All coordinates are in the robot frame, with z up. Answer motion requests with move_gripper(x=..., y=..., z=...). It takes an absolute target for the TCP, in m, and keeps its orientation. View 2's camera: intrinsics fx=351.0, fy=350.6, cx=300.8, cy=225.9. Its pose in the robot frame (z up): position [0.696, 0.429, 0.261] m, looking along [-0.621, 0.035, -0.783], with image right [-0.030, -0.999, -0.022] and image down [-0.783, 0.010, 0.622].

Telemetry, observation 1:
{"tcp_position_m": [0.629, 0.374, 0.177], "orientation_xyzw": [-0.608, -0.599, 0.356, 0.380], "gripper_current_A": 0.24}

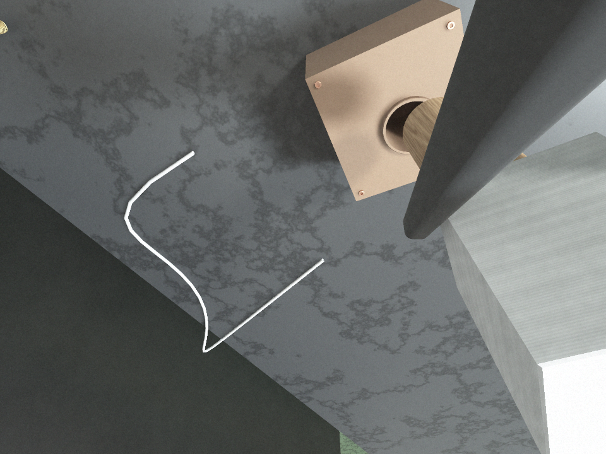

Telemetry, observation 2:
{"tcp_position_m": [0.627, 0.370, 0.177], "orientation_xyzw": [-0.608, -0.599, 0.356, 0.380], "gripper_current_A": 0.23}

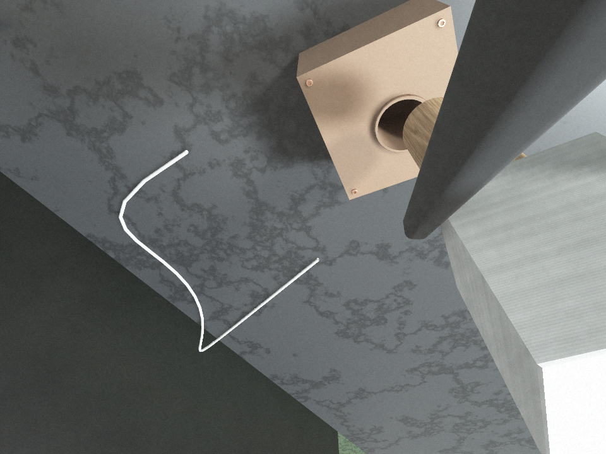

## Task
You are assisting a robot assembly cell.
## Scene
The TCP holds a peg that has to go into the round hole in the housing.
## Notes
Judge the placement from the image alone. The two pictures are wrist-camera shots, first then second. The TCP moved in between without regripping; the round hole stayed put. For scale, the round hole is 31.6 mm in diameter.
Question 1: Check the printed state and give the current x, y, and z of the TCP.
[0.627, 0.370, 0.177]

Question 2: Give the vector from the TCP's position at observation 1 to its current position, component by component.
[-0.002, -0.004, 0.000]
